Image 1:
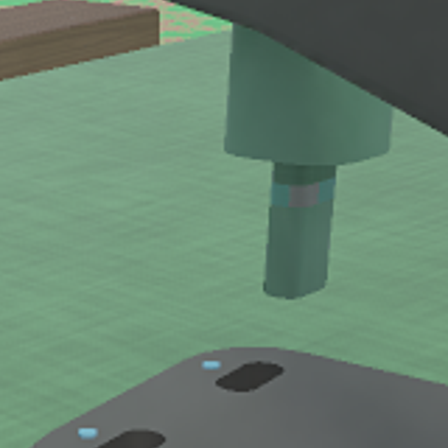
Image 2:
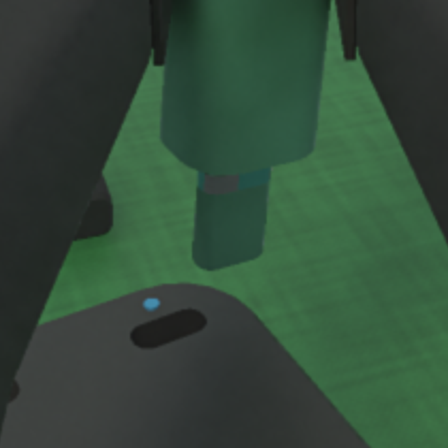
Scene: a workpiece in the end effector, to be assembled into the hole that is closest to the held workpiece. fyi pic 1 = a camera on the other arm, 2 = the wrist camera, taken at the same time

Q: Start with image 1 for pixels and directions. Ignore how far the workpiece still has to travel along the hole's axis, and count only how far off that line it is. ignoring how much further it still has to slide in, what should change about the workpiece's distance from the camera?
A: make it closer

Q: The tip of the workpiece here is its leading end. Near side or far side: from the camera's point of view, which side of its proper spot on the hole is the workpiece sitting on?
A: Far side

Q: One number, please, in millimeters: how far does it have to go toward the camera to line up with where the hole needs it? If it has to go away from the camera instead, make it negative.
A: +7 mm

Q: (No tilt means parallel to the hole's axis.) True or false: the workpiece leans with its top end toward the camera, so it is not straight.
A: False

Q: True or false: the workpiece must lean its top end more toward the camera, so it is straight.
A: True

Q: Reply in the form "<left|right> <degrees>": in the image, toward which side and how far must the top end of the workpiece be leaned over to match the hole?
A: left 2.5

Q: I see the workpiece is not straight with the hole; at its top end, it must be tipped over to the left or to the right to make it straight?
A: It must be tipped to the left.

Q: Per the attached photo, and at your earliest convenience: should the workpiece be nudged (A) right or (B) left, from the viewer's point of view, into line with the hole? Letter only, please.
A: B
